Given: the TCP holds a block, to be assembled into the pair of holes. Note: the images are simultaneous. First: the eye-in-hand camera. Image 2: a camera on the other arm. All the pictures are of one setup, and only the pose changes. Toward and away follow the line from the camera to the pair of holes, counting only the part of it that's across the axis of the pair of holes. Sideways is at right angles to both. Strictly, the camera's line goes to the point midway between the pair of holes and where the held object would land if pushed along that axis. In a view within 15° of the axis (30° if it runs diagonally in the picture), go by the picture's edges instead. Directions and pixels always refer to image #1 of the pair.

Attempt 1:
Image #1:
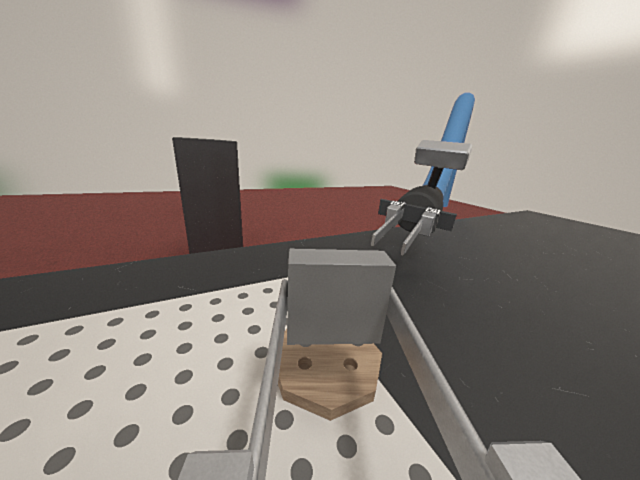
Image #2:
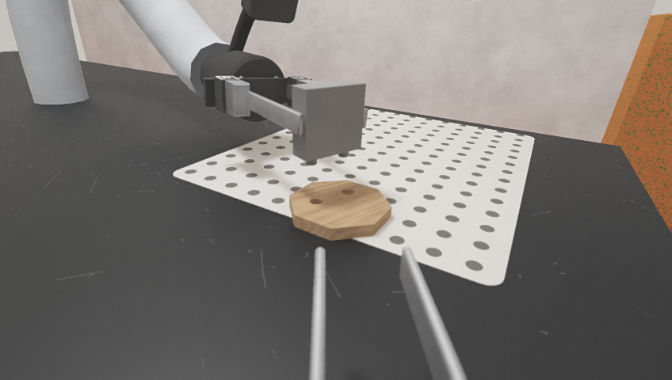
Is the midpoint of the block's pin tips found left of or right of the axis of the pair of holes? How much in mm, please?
0.8 mm right
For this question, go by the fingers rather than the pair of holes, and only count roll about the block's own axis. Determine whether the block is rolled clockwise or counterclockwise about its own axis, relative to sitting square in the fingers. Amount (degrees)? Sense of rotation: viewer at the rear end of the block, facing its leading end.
3° counterclockwise
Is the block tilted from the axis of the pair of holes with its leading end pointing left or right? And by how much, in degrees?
0°
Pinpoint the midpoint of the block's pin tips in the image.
(331,341)
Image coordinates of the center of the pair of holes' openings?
(327,363)

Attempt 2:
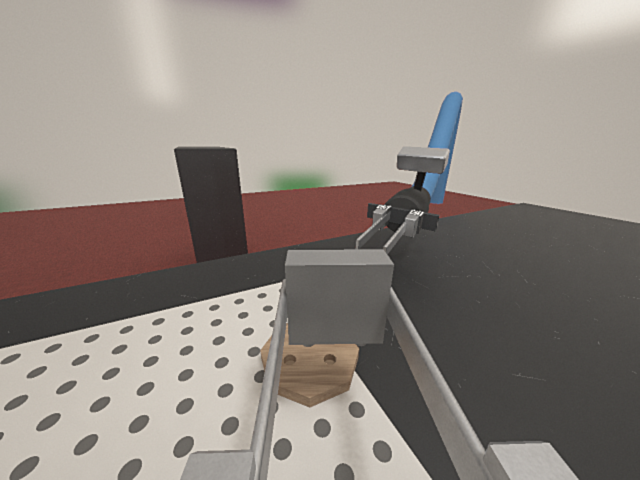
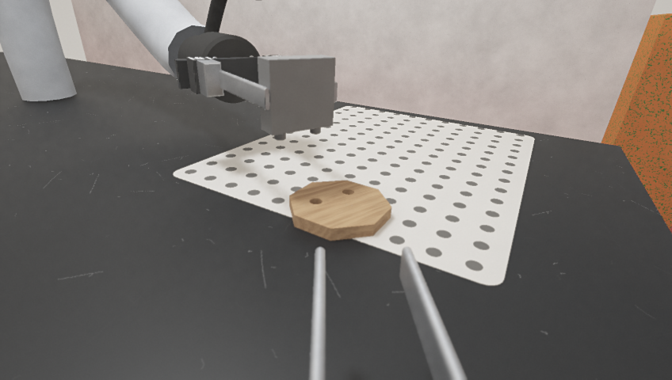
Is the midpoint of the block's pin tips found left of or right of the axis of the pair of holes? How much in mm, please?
15.3 mm right
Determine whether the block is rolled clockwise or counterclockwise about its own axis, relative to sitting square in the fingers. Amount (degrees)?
0°
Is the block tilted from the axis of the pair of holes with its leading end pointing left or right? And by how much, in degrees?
0°
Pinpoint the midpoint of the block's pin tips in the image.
(334,341)
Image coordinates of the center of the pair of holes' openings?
(309,359)

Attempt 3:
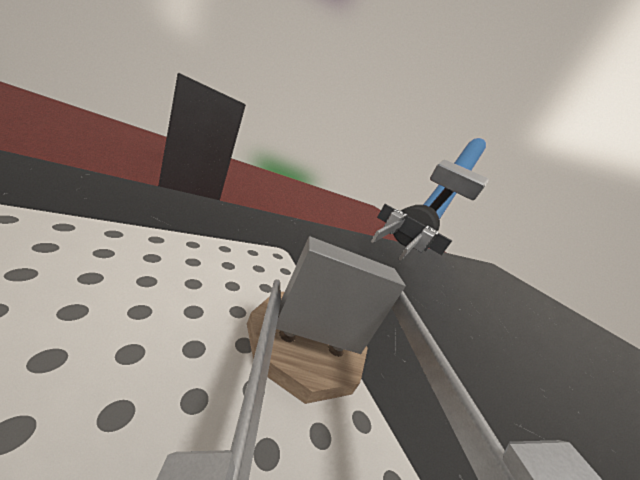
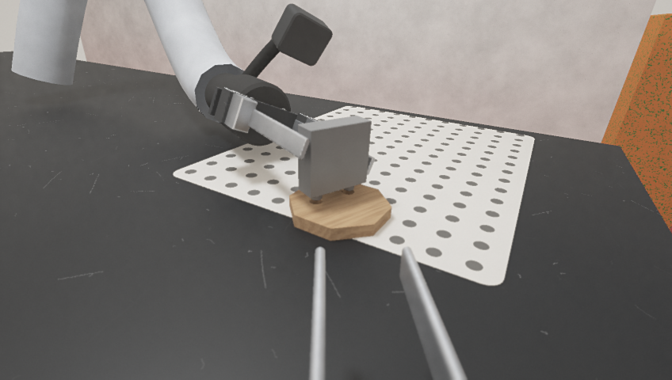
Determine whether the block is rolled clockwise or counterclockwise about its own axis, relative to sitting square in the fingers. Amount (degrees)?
0°
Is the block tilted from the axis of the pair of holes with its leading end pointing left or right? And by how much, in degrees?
0°
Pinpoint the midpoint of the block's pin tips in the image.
(313,338)
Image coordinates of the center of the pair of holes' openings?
(312,342)

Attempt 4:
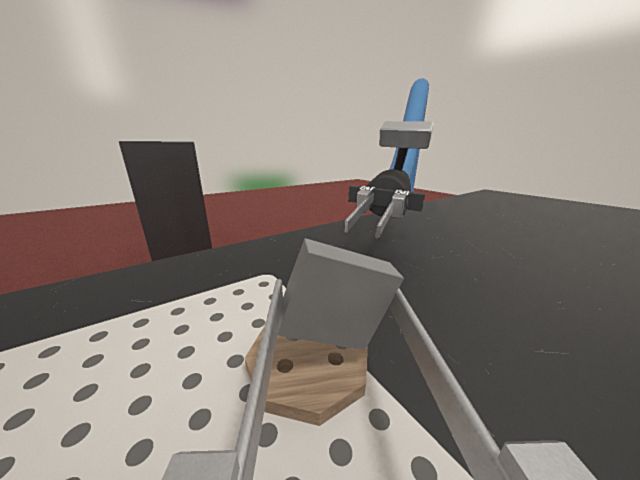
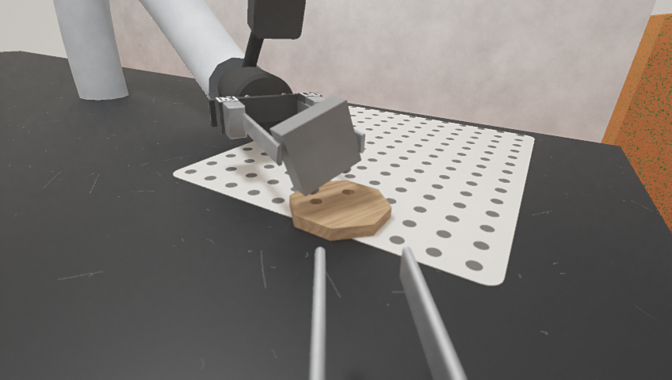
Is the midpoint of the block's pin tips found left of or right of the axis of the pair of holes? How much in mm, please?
3.2 mm right
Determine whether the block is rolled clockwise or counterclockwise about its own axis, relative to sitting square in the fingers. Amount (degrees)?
7° counterclockwise
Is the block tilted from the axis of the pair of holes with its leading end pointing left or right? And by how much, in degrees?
20° left
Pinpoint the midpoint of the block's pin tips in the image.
(316,340)
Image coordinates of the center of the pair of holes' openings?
(310,361)

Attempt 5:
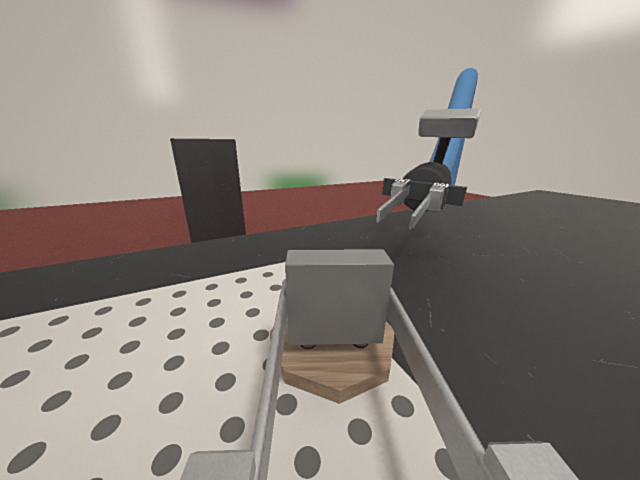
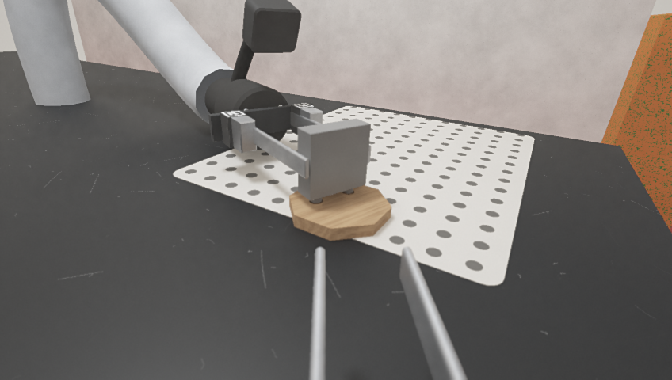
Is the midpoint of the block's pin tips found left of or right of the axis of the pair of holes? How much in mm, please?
0.0 mm
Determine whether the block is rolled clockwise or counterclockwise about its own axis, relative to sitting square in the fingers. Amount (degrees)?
0°
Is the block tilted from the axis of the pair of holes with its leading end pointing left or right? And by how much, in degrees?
0°
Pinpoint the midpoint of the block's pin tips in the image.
(334,341)
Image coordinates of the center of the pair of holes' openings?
(334,342)
